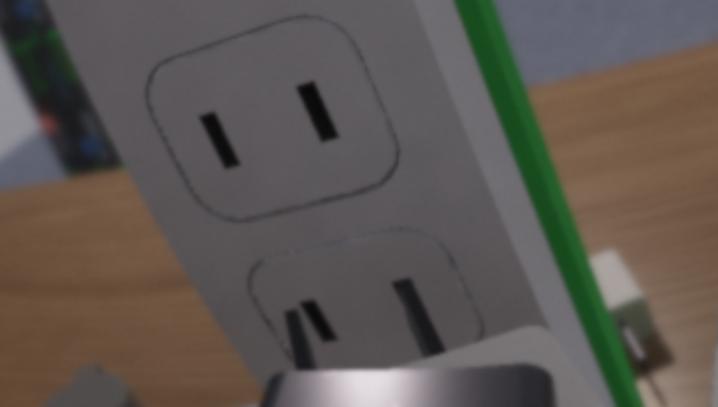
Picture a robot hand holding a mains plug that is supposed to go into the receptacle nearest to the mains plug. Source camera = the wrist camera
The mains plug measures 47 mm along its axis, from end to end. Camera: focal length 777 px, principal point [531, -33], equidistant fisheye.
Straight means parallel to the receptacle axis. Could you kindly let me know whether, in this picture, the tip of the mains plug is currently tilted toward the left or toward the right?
The tip is tilted toward the left.
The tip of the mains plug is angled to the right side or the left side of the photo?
It is angled to the left side.
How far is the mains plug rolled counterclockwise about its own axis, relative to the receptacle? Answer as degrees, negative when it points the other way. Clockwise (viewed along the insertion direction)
-12
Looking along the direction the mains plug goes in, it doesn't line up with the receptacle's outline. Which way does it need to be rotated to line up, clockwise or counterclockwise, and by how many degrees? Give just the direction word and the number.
counterclockwise 12
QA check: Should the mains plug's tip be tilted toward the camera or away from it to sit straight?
The tip should be tilted 9° toward the camera.
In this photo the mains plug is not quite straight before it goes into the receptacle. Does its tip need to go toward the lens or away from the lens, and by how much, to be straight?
Toward the lens, 9°
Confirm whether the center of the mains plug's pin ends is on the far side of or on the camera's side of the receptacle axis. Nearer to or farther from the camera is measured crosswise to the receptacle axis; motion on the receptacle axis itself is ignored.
Camera's side
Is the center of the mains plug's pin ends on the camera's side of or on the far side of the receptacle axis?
Camera's side
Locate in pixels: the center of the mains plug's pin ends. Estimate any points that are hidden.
[353, 315]
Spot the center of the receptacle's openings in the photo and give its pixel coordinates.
[364, 312]
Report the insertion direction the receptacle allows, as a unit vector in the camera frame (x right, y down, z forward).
[-0.03, -0.25, 0.97]
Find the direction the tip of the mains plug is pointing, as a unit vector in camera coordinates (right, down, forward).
[-0.38, -0.19, 0.90]
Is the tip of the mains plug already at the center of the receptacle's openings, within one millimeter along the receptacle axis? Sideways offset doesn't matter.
No
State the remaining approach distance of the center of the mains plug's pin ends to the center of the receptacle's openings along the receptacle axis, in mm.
9.1 mm
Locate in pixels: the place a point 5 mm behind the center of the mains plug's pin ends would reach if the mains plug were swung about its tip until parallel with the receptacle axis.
[345, 345]
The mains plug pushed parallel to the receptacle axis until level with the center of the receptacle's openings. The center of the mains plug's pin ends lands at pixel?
[366, 267]
